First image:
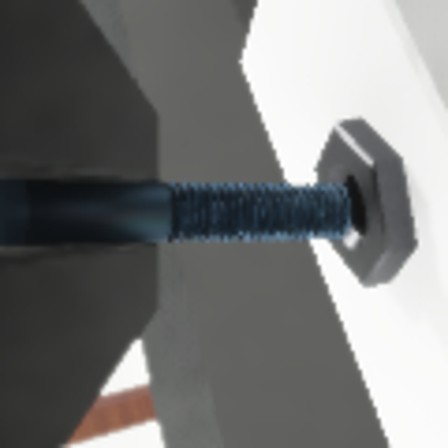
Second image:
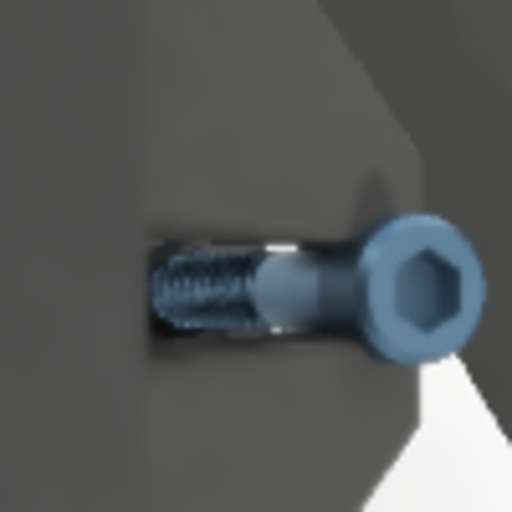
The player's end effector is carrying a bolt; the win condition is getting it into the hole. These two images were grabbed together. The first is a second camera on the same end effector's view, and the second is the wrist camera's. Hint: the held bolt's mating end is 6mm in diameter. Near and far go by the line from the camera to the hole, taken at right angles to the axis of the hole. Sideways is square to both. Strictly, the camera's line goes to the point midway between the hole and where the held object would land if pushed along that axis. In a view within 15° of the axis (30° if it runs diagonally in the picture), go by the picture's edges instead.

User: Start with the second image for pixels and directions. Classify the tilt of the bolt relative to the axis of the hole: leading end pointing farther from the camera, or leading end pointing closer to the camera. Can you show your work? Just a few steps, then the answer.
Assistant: Leading end at [186, 290]
30 mm back along its center line: [373, 290]
If it were straight, that would be at [375, 196]
The difference has a component of 41.2 px closer to the camera
At about 13.13 px/mm, that's 41.2 / 13.13 = 3.1 mm
Its back end leans asin(3.1 / 30) = 6° that way, so its leading end points farther from the camera
Final answer: farther

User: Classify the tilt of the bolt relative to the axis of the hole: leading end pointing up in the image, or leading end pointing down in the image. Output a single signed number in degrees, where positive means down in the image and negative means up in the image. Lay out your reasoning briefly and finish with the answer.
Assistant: Leading end at [186, 290]
30 mm back along its center line: [373, 290]
If it were straight, that would be at [375, 196]
The difference has a component of 83.1 px down in the image
At about 15.53 px/mm, that's 83.1 / 15.53 = 5.4 mm
Its back end leans asin(5.4 / 30) = 10° that way, so its leading end points up in the image
Final answer: -10
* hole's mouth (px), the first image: [347, 207]
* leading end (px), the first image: [341, 212]
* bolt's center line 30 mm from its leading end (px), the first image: [37, 212]
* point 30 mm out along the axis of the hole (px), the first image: [51, 273]
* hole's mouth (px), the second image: [182, 297]
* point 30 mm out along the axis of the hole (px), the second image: [370, 204]
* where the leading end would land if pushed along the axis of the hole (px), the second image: [182, 292]
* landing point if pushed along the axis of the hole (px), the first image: [347, 210]

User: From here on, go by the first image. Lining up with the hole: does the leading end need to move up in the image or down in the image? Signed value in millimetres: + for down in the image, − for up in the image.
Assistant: -0.4

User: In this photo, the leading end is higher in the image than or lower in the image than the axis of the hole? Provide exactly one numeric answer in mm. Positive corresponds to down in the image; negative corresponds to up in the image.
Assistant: +0.4
